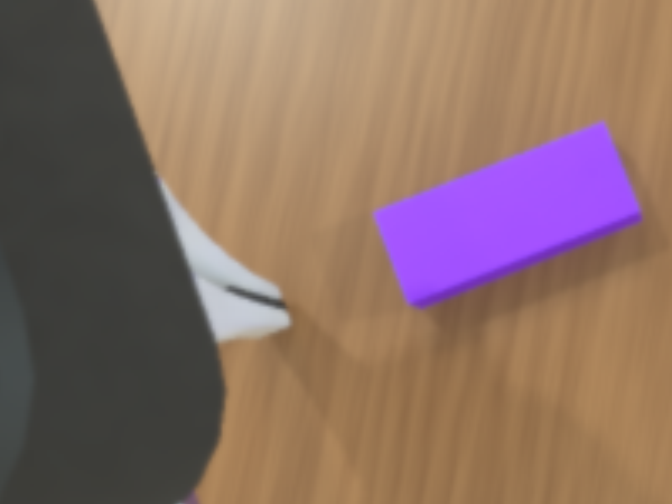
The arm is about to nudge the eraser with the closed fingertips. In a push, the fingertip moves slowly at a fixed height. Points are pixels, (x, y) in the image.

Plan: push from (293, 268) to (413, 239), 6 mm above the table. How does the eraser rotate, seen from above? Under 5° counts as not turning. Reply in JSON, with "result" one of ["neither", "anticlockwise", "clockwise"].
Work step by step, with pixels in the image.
In the image, it goes mostly right.
The center of mass is at (511, 216).
The push's line passes through the center of mass.
Pushing right, through the center of mass, slides it with almost no turn.
Answer: {"result": "neither"}
